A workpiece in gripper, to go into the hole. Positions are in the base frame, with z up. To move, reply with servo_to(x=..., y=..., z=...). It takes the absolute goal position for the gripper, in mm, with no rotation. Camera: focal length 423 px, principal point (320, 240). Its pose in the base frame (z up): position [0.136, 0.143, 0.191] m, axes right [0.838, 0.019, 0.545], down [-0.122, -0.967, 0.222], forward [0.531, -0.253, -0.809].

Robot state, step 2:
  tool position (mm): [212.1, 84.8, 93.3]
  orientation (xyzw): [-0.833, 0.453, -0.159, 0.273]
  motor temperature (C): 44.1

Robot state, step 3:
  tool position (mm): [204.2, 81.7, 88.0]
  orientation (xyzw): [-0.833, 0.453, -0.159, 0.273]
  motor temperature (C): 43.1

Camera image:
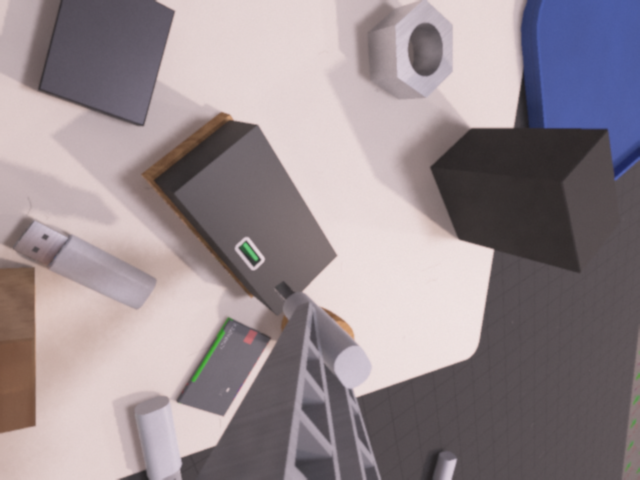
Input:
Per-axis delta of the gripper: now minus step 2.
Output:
[-7.9, -3.1, -5.3]
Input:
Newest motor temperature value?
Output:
43.1 C
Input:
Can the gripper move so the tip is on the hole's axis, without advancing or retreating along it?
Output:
servo_to(x=201.4, y=90.7, z=88.9)
